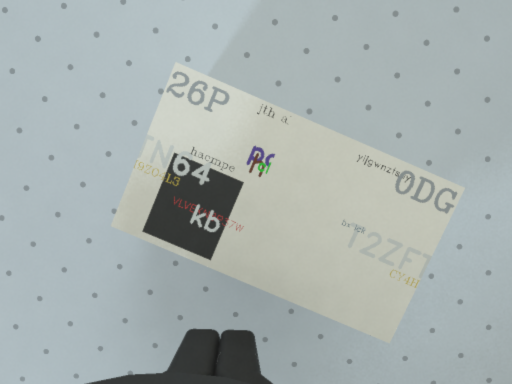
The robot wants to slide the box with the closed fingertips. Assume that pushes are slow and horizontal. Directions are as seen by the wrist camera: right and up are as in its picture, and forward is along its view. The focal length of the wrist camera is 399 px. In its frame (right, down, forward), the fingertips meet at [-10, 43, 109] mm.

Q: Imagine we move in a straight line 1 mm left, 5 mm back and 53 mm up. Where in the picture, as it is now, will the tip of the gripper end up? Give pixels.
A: [213, 154]

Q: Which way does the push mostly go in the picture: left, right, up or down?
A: up

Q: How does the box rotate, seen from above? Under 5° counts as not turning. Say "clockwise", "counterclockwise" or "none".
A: clockwise
